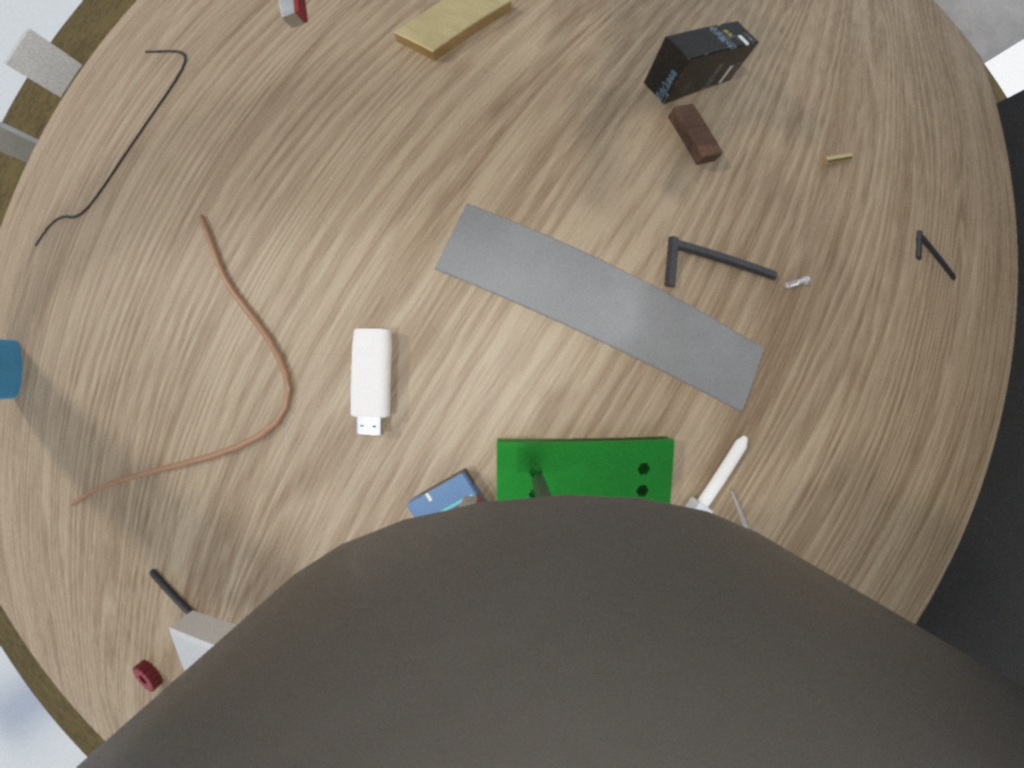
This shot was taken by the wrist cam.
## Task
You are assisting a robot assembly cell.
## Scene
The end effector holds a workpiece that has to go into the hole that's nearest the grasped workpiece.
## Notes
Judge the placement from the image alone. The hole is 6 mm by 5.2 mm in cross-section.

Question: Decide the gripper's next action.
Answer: It's lined up and straight, so slide it straight in.
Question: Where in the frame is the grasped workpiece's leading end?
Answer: (538, 480)
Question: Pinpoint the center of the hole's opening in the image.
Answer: (536, 472)
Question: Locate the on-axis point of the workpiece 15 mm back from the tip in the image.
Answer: (541, 491)
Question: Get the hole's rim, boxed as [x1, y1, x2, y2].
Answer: [529, 466, 542, 478]
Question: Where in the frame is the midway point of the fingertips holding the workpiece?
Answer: (519, 511)
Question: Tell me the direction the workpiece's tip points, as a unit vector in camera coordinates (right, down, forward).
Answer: [0.00, -0.03, 1.00]
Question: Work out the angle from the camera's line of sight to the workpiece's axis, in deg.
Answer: 16
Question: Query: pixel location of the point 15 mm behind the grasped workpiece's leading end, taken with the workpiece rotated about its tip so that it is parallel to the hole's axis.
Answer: (542, 491)
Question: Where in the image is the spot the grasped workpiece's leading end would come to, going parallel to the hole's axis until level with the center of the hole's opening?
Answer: (536, 472)
